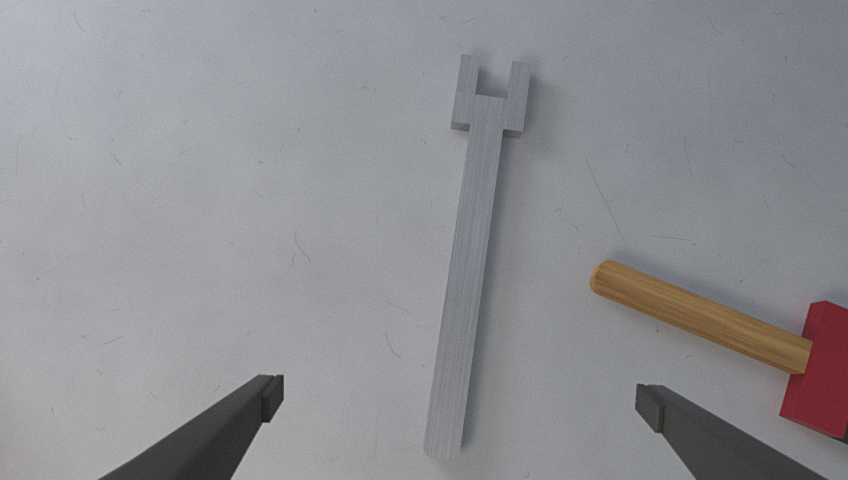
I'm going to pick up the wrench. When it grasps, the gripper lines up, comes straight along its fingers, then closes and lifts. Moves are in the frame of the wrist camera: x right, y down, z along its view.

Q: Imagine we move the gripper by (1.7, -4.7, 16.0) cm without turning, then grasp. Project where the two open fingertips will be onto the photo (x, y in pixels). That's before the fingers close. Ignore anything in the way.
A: (385, 227) and (562, 231)

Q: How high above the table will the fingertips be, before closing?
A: 1.7 cm

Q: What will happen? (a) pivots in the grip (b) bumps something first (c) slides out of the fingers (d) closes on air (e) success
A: d

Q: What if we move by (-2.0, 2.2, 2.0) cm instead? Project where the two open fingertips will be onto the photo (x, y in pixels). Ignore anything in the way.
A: (235, 444) and (548, 452)

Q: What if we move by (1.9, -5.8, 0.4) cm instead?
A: (353, 177) and (696, 185)

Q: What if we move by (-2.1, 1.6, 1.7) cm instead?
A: (228, 425) and (545, 433)

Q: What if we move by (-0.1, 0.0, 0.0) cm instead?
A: (279, 387) and (630, 396)
